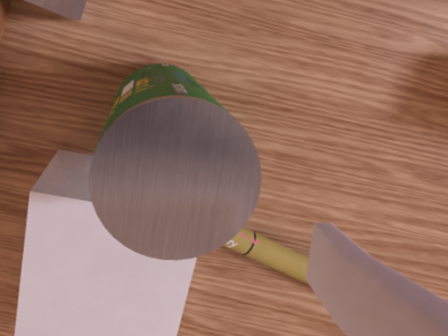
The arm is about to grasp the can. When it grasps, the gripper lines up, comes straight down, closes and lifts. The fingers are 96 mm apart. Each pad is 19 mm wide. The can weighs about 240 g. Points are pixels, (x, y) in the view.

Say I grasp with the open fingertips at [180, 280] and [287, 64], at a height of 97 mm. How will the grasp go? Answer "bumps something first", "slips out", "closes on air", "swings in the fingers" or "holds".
slips out
